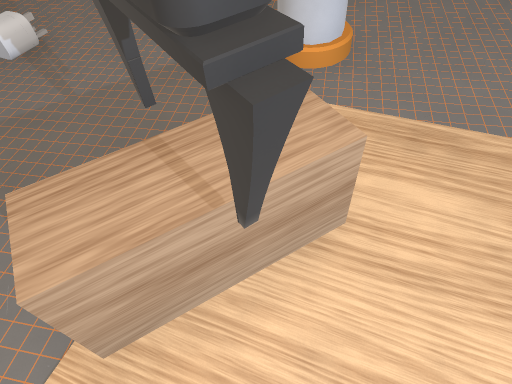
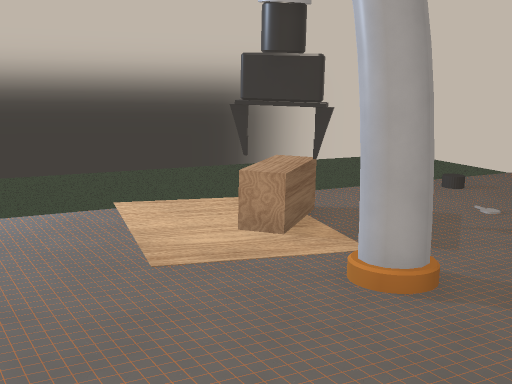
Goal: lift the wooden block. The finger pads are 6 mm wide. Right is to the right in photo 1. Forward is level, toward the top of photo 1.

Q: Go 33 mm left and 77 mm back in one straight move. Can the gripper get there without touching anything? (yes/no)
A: yes
